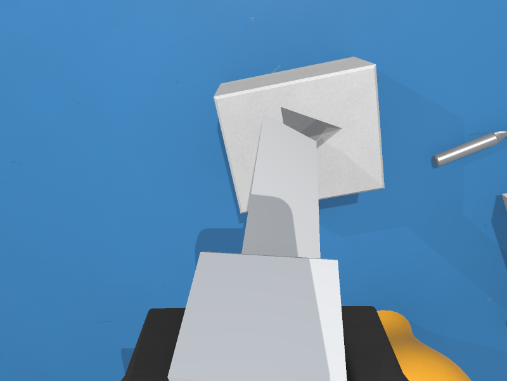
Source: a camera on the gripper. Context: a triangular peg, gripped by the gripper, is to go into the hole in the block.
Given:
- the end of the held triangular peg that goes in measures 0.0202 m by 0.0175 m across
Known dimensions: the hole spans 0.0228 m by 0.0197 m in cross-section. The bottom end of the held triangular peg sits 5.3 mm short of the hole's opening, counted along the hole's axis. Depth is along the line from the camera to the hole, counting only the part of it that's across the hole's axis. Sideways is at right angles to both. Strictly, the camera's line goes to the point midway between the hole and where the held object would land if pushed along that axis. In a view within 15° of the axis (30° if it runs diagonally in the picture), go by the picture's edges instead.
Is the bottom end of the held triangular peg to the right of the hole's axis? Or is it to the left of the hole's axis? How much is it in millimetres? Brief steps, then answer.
Tip at [281, 140], hole at [304, 135]
Gap along the axis ≈ 5.3 mm
Pushed straight in, it lands at [280, 136]
Its miss has a component of 23.1 px to the left
Scale that way ≈ 2.89 px/mm
Offset = 23.1 / 2.89 = 8.0 mm
So: Left, 8.0 mm
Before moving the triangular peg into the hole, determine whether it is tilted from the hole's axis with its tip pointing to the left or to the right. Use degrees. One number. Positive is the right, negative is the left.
12
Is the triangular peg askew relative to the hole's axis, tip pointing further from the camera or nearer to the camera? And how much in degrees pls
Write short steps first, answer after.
Tip at [281, 140]
50 mm back along its center line: [271, 255]
If it were straight, that would be at [296, 202]
The difference has a component of 48.5 px further from the camera
At about 3.84 px/mm, that's 48.5 / 3.84 = 12.6 mm
Its tail end leans asin(12.6 / 50) = 15° that way, so its tip points nearer to the camera
So: Nearer, 15°
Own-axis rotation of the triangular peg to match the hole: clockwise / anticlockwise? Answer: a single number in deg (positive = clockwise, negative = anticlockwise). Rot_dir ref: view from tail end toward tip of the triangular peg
-10
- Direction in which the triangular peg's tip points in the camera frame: [0.10, -0.65, 0.75]
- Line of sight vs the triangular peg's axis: 34°
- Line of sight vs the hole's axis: 17°
